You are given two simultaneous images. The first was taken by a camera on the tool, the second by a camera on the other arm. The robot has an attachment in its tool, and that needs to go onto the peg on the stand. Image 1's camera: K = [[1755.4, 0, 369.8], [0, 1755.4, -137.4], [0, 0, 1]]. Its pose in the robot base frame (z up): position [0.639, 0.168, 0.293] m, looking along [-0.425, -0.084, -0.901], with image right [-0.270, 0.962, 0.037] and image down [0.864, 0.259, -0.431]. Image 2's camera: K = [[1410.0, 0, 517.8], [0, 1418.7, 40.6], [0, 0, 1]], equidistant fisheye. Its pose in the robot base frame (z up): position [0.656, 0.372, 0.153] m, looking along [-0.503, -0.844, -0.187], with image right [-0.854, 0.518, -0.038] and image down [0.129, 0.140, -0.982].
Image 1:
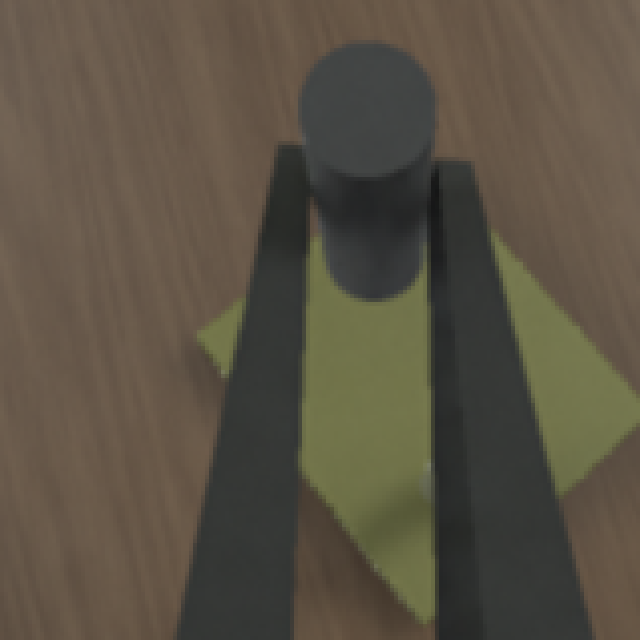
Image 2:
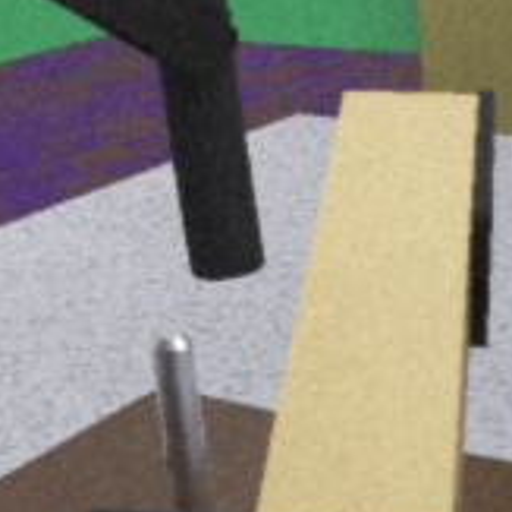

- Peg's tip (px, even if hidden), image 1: (480, 423)
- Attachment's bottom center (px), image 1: (374, 251)
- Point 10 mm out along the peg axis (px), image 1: (489, 411)
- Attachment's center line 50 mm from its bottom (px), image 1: (369, 153)
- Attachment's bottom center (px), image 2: (228, 268)
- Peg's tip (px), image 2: (170, 334)
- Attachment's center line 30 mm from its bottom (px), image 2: (200, 88)
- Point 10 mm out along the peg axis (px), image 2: (162, 271)
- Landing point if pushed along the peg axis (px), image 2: (229, 279)
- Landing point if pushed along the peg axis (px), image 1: (373, 254)
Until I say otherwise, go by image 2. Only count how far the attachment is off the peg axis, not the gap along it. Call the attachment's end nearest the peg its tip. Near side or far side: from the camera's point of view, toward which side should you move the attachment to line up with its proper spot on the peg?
Near side
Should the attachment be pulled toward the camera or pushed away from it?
pulled
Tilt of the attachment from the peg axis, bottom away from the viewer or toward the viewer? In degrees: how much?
Toward, 1.1 degrees
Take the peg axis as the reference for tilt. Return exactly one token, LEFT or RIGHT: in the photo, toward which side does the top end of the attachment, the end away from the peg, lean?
LEFT
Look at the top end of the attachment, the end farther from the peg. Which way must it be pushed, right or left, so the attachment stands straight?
Right
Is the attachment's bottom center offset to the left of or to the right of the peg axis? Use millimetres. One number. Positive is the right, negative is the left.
10
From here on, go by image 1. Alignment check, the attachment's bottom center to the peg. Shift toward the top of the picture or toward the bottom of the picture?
Down
